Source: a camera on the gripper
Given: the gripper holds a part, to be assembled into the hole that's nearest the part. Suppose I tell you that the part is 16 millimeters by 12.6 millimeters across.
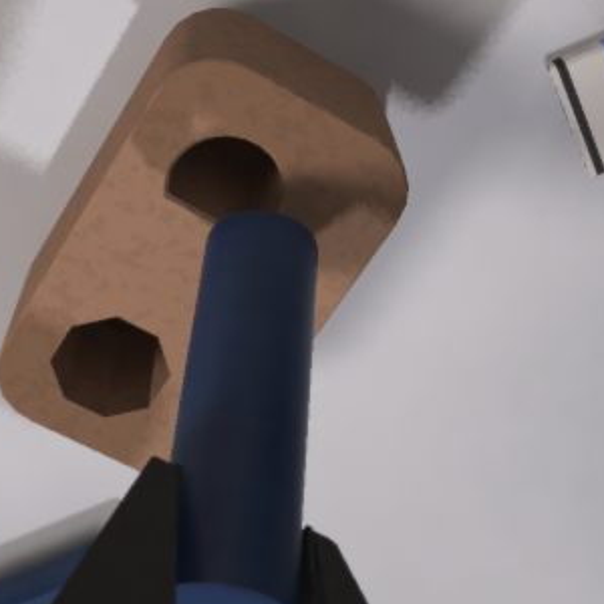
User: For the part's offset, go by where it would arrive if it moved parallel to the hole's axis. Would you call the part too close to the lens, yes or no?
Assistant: No
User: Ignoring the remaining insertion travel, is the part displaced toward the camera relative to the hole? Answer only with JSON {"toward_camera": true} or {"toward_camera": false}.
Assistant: {"toward_camera": false}
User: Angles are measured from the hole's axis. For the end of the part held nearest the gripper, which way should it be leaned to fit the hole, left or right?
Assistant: right
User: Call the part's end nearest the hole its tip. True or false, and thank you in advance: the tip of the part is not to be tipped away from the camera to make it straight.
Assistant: False
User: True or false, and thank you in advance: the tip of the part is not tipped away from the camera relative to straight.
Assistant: True
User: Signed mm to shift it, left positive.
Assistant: 5 mm
